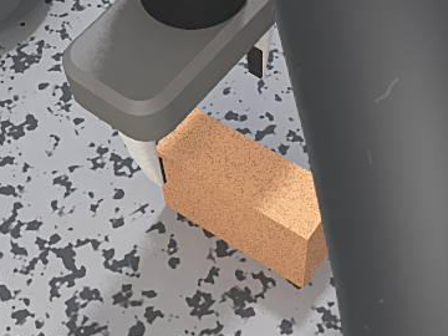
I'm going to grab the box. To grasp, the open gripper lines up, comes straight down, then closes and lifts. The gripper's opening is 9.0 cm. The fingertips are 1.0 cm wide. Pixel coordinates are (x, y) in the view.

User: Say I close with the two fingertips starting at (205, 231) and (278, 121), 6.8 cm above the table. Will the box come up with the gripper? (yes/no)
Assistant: yes
